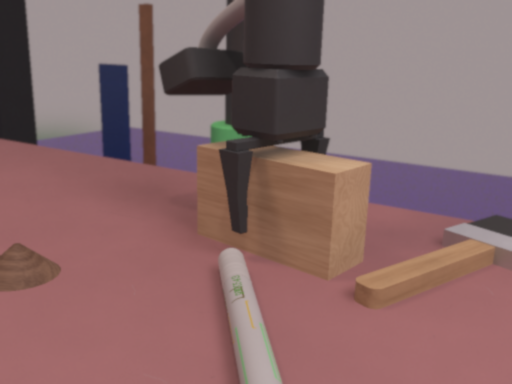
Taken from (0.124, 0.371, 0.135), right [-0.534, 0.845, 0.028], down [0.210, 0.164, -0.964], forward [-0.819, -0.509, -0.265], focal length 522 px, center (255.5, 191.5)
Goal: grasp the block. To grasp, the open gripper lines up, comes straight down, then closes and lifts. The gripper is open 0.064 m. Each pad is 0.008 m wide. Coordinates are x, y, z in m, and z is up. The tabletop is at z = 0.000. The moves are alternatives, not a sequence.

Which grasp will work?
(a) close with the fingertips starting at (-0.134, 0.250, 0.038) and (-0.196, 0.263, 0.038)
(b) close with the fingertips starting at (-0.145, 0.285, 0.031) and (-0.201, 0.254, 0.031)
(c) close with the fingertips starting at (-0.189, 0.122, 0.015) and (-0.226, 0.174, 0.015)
(a)

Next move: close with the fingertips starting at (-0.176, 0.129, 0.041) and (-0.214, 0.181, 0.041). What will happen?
It slips out as the fingers close.

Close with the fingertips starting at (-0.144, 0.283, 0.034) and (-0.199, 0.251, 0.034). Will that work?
No.

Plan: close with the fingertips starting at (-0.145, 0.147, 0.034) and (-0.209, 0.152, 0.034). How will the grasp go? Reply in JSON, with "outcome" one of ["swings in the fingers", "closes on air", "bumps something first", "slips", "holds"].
{"outcome": "holds"}

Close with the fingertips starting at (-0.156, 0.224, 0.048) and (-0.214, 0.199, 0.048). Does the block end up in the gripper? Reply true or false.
false

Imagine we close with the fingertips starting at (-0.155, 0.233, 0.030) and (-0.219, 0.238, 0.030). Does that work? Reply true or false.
false
